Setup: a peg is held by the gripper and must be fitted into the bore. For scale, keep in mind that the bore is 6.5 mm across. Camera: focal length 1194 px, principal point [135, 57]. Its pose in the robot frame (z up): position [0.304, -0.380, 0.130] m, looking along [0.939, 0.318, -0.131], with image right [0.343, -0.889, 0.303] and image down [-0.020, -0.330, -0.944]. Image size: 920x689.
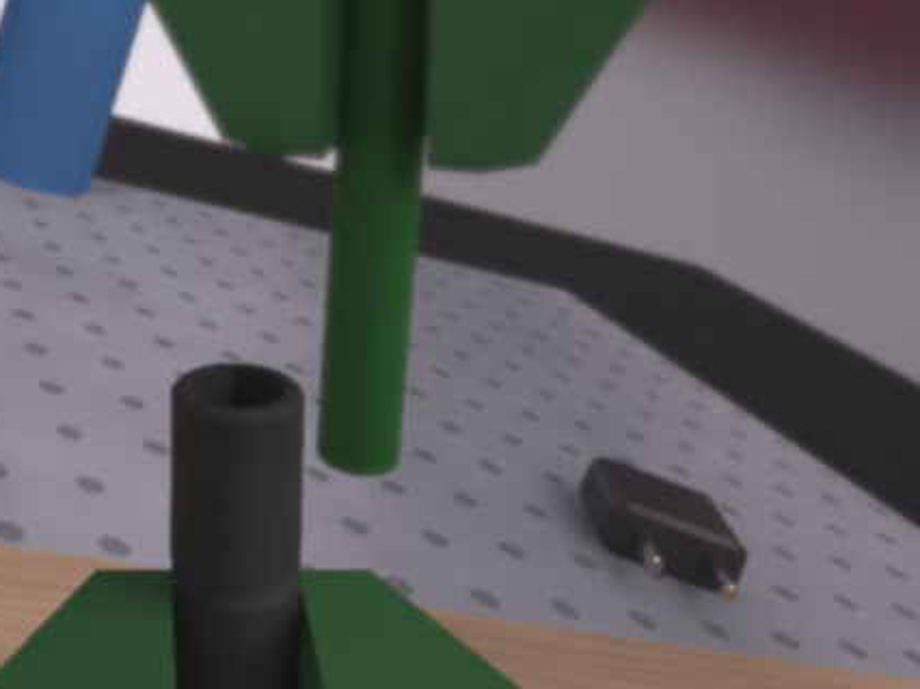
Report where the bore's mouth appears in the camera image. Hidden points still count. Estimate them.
[237, 386]

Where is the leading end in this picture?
[357, 453]

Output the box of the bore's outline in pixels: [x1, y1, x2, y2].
[188, 367, 286, 407]

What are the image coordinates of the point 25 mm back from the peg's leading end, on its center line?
[389, 18]

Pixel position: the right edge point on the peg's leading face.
[399, 457]

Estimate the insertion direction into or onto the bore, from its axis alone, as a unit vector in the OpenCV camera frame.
[0.00, 0.99, 0.15]

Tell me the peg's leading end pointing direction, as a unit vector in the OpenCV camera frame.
[-0.02, 0.98, 0.22]

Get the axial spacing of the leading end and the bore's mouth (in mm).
1.4 mm

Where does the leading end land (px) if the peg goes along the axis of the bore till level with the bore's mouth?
[356, 477]

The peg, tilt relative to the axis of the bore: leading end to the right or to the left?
Left

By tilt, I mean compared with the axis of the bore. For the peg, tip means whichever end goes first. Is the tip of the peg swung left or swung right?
It's swung left.

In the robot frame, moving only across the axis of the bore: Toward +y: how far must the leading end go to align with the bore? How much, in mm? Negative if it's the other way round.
9.5

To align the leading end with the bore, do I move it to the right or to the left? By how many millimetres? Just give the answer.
Left, 7.4 mm

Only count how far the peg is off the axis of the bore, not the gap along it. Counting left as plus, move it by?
7.4 mm

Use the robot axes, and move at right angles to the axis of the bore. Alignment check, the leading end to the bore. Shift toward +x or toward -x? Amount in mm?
+x, 9.4 mm

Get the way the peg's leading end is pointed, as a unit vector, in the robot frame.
[0.18, -0.23, -0.96]

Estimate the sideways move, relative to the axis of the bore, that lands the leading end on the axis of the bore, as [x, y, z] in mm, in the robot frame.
[9.4, 9.5, -1.6]

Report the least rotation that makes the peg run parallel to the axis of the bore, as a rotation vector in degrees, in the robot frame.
[-3, 3, -1]

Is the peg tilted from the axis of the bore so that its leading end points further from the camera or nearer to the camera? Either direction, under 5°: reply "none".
none

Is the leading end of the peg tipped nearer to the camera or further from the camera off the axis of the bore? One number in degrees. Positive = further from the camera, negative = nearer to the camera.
4

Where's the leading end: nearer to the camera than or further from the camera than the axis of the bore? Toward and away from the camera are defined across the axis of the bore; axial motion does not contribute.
Nearer

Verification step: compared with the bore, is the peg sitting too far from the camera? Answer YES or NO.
NO
